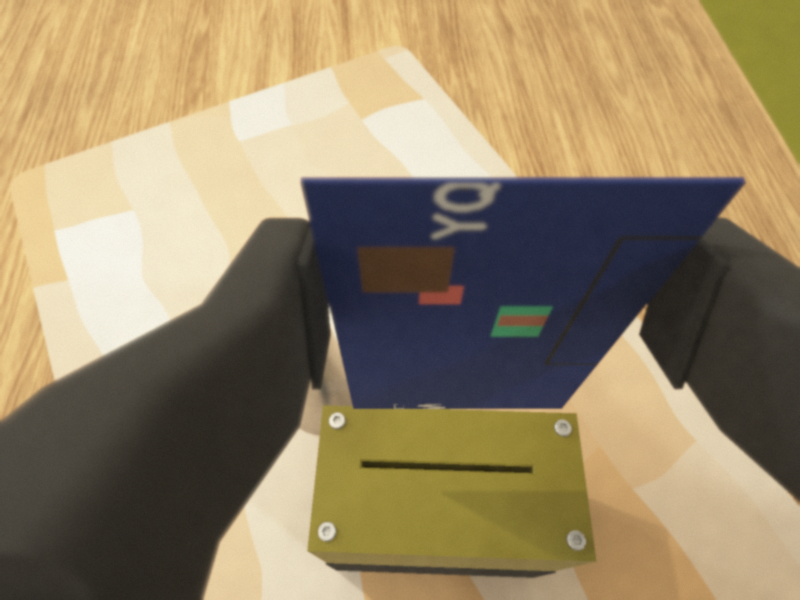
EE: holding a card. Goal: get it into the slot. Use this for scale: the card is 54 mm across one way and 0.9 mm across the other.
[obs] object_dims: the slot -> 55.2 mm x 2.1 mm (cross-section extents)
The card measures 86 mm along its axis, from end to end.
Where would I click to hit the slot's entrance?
[447, 466]
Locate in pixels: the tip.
[457, 407]
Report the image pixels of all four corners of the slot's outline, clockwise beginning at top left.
[362, 460], [532, 466], [532, 472], [362, 467]
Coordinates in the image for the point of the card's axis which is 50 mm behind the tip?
[483, 317]
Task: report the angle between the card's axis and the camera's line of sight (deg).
19°
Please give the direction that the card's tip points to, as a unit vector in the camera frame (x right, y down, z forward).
[0.00, 0.50, 0.87]
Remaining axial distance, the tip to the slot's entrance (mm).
Unclear when looking along the axis: probably 28 to 47 mm. A side view would settle it.
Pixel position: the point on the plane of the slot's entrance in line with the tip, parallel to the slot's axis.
[445, 448]
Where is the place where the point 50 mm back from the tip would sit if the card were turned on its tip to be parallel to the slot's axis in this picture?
[483, 317]
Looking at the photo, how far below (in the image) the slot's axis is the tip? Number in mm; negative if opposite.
-5.8
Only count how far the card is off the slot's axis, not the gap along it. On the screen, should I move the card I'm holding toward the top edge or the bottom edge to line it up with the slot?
bottom
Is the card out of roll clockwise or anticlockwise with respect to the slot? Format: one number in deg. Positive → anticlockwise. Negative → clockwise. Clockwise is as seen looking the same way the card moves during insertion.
2
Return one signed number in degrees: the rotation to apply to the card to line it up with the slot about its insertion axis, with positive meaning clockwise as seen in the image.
2
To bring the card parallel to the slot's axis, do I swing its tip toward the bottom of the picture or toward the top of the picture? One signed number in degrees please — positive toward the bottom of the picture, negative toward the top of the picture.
0
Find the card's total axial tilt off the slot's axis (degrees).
0°
